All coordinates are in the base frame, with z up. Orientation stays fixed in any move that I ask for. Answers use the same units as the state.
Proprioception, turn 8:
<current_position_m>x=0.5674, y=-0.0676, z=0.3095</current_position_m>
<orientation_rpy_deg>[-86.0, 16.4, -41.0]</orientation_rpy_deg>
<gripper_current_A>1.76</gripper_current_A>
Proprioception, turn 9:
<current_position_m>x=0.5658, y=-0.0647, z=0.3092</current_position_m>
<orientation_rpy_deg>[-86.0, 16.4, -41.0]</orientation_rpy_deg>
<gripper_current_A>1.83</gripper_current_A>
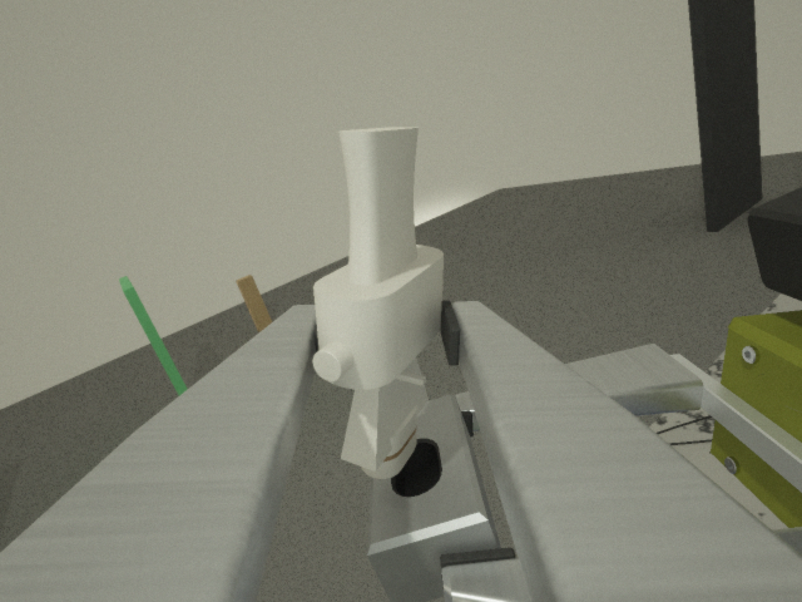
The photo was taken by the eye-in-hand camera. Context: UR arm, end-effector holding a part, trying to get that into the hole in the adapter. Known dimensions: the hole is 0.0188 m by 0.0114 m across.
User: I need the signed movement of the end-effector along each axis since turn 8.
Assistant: x=-0.0016, y=0.0029, z=-0.0003
